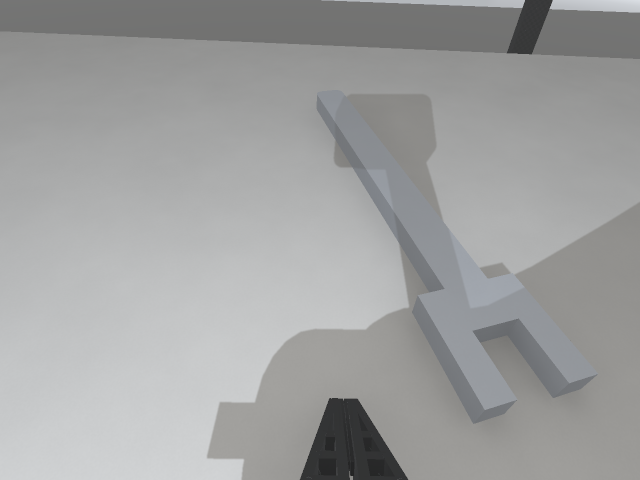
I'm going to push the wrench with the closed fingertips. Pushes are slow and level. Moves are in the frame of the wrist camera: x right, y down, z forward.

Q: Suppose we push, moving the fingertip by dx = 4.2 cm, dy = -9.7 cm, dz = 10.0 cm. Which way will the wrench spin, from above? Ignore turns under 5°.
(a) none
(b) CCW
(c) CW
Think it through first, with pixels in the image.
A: The push goes from [343, 404] to [401, 174].
In the image, it goes mostly up.
The center of mass is at [399, 201].
The push's line passes through the center of mass.
Pushing up, through the center of mass, slides it with almost no turn.
Answer: a

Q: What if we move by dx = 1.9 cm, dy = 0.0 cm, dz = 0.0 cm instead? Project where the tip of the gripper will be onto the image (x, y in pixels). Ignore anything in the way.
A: [397, 404]

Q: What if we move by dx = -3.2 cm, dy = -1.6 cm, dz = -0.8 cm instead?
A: [245, 365]

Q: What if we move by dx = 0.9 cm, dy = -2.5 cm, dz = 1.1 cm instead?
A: [366, 325]
